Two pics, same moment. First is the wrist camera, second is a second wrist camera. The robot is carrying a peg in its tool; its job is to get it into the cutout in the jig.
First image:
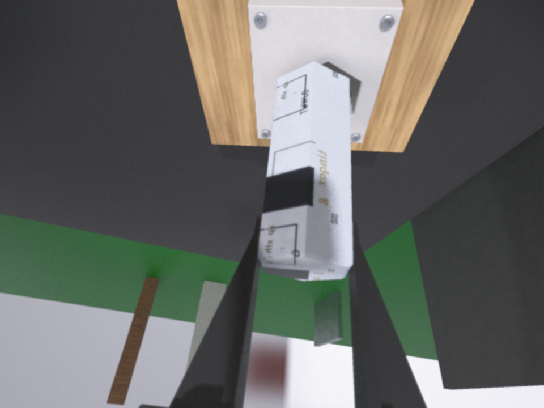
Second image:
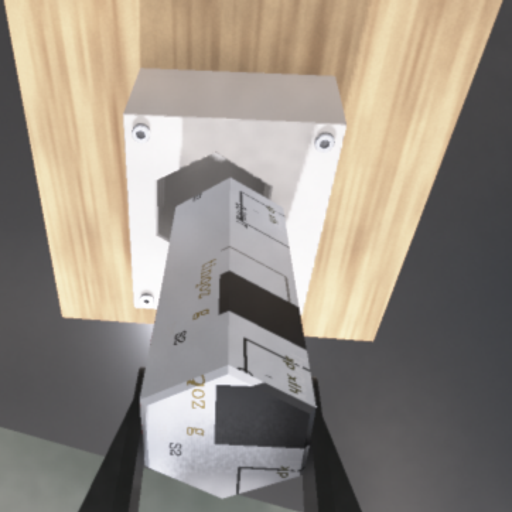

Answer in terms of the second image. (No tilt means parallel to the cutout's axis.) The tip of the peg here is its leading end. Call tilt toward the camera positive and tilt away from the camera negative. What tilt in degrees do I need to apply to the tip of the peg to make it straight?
+8.3°

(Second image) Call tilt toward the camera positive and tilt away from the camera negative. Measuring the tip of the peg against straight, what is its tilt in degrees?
-8.3°

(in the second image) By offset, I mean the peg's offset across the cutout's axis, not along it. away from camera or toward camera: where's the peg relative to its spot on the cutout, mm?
away from camera, 6 mm

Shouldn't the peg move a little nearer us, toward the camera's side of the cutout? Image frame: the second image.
Yes

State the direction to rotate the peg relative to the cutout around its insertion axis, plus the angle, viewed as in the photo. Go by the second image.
clockwise, 2.6°

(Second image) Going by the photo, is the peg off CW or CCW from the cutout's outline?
It's off 2.6° CCW.

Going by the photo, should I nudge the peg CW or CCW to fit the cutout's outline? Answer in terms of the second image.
Nudge it 2.6° CW.

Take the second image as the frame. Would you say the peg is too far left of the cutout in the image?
No

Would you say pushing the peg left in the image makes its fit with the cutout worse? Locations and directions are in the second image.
No
